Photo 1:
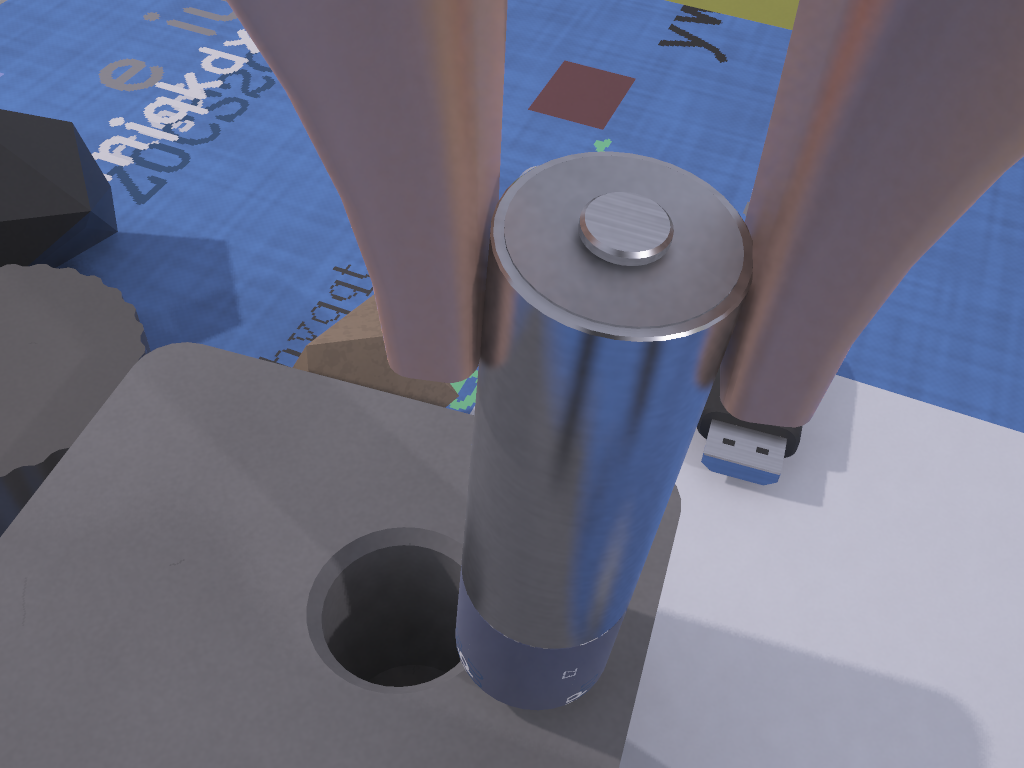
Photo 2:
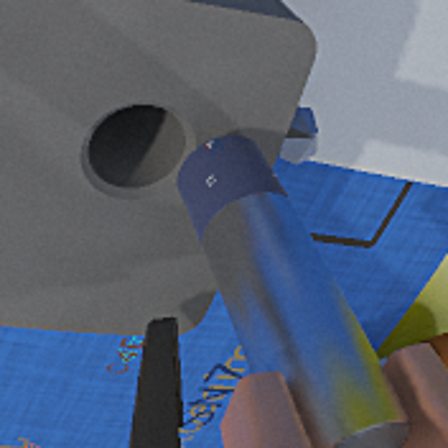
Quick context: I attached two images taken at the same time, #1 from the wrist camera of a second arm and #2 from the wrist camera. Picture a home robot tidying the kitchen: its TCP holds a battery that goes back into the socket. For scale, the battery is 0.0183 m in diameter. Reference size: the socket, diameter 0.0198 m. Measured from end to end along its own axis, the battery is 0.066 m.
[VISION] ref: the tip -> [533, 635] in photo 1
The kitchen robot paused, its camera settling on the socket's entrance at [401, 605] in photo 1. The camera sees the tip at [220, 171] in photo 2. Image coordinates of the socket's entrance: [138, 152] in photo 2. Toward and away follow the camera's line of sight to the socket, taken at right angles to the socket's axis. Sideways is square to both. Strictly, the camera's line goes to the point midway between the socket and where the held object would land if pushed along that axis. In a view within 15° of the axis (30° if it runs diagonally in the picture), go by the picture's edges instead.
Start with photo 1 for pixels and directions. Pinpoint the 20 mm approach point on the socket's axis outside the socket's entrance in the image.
[394, 510]
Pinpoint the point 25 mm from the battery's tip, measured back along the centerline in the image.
[557, 528]
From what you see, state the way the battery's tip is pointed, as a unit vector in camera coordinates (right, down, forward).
[-0.08, 0.61, 0.79]
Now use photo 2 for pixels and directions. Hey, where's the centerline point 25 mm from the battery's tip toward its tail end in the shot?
[264, 261]
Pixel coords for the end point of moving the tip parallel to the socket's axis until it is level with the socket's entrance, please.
[216, 162]
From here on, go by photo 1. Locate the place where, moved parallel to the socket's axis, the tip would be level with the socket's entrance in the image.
[531, 647]
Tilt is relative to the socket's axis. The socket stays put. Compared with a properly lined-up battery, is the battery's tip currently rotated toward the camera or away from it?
The tip is rotated 5° away from the camera.
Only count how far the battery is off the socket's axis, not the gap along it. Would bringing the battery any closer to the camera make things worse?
Yes
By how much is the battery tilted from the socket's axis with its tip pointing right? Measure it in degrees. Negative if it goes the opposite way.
-2
